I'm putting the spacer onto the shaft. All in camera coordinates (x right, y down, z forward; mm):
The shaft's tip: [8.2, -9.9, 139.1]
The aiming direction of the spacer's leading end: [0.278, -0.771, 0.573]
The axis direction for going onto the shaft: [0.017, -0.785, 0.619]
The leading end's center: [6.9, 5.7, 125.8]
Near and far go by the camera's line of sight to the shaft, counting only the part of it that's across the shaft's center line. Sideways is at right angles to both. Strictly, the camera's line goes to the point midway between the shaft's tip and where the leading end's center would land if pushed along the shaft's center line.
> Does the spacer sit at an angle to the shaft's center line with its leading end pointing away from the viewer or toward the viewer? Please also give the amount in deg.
1 degree toward

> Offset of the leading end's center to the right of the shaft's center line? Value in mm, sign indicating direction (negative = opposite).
-0.9

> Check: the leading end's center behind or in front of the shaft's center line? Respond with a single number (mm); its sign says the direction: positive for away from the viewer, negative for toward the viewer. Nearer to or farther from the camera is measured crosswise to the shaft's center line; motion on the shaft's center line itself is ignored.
-0.8

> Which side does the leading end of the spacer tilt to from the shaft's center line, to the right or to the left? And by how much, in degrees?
15 degrees right
